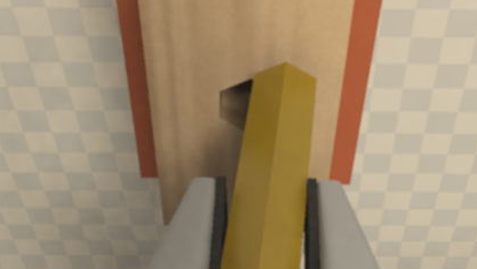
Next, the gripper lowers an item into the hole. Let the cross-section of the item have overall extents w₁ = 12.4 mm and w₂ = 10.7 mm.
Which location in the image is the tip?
[285, 90]

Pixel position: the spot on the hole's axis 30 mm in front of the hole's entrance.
[244, 233]

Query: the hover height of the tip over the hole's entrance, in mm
2.7 mm

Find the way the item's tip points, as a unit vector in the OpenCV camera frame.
[0.09, -0.76, 0.64]

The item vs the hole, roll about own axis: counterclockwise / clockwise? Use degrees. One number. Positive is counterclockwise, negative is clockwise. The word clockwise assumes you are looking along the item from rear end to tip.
1

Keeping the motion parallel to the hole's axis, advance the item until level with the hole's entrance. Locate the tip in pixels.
[285, 80]

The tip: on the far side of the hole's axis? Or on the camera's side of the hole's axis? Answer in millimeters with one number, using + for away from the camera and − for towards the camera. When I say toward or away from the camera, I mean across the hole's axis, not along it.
-6.4

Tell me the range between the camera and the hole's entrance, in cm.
13.6 cm

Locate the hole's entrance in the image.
[249, 107]

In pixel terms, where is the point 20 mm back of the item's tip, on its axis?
[274, 172]

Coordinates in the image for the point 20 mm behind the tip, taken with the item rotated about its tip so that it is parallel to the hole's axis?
[285, 172]

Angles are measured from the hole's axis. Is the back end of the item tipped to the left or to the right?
left

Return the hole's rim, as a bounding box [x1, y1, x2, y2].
[219, 81, 280, 131]

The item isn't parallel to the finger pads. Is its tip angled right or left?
Right
